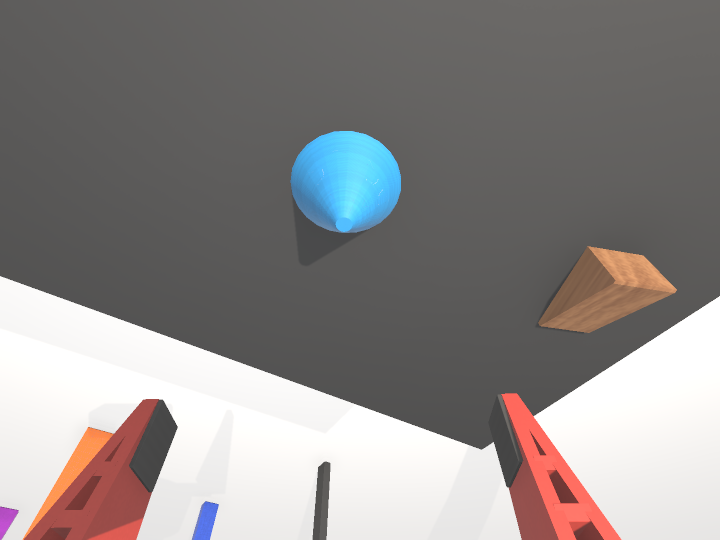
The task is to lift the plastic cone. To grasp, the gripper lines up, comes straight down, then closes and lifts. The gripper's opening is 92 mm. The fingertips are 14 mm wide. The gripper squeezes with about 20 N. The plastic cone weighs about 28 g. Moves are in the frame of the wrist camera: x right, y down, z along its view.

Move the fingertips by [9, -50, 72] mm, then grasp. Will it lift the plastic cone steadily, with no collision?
No

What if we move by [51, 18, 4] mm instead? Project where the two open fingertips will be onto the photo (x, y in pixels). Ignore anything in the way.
[349, 469] and [662, 465]

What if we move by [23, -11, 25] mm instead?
[271, 355] and [535, 351]

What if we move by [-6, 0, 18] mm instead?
[178, 394] and [455, 389]

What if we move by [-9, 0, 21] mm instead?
[173, 391] and [444, 386]

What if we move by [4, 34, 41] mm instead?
[230, 462] and [466, 459]

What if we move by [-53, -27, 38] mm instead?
[77, 308] and [318, 304]

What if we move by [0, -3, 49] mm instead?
[227, 362] and [452, 359]
